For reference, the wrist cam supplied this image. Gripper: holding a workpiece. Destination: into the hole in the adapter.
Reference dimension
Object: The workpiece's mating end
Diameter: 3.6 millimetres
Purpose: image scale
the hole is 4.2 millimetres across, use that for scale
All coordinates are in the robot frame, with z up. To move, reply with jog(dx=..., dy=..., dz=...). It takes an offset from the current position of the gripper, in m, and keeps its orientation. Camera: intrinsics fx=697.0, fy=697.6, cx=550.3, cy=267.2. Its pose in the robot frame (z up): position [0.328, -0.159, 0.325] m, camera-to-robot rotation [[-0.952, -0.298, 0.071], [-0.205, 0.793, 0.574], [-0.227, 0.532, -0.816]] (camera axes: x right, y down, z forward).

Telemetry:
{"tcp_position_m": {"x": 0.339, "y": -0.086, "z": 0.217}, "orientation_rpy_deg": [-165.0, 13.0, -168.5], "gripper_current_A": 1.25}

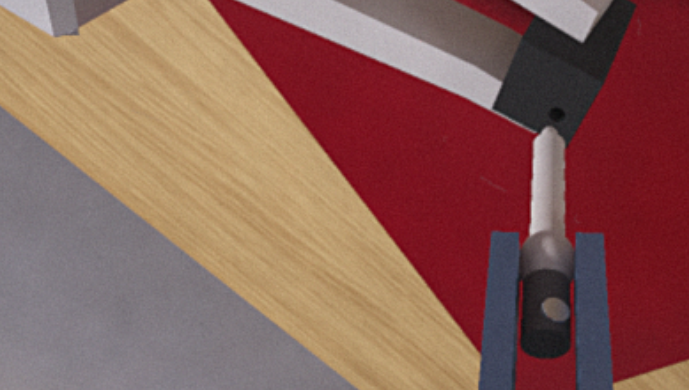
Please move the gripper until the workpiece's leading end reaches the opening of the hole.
jog(dx=0.000, dy=0.000, dz=-0.008)
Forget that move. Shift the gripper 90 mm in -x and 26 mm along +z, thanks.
jog(dx=-0.090, dy=0.000, dz=0.026)
